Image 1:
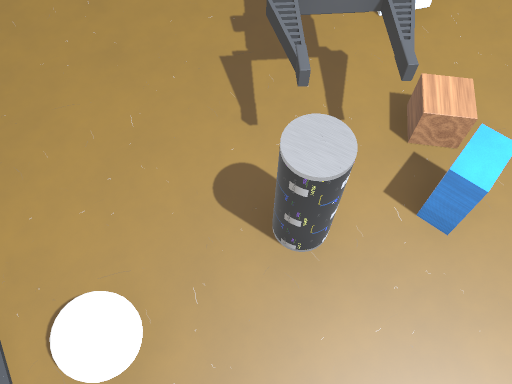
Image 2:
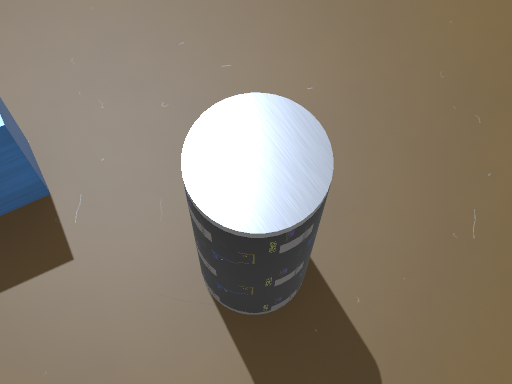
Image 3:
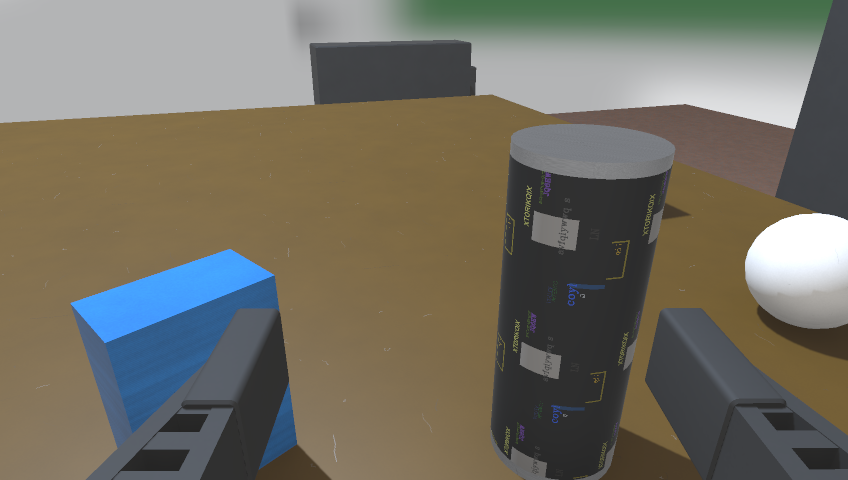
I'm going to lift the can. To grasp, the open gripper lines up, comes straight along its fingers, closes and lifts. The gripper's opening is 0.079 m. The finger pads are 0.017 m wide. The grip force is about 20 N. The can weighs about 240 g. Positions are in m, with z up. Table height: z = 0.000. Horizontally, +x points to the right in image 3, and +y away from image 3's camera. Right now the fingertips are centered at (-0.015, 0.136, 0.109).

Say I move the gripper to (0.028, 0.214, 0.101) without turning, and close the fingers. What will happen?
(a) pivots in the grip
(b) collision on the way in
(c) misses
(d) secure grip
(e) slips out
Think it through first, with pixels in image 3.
Open fingertips: (461, 233) and (682, 233)
Their height above the table: 0.101 m
Way in: clear.
The fingers overlap it by 0.023 m from their tips.
Width at the pads: 0.051 m
Once gripped, the pads press on it about 10° from head-on.
Weight: about 240 g
Center of mass: (567, 309)
The pads can hold that.
Answer: d
